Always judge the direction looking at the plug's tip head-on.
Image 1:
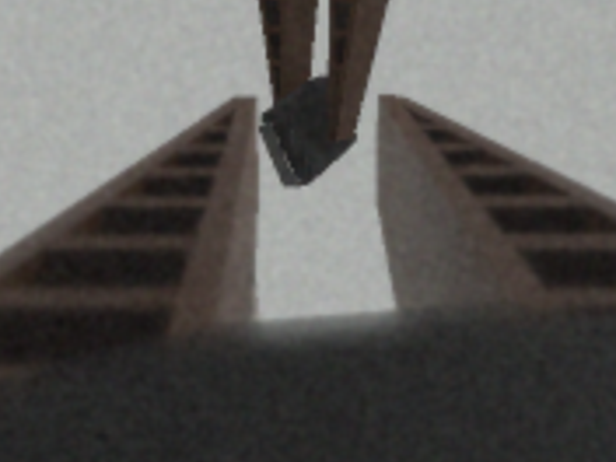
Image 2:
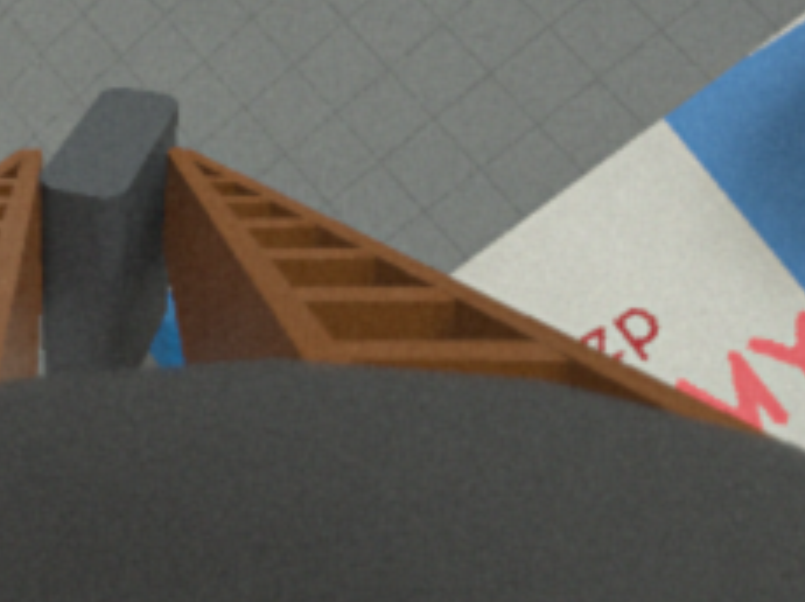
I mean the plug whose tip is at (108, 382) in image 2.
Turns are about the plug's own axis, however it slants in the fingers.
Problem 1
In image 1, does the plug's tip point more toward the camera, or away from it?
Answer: Toward
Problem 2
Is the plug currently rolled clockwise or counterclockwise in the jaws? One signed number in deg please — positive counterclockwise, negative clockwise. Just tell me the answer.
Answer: 20
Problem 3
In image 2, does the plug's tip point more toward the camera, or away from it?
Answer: Away
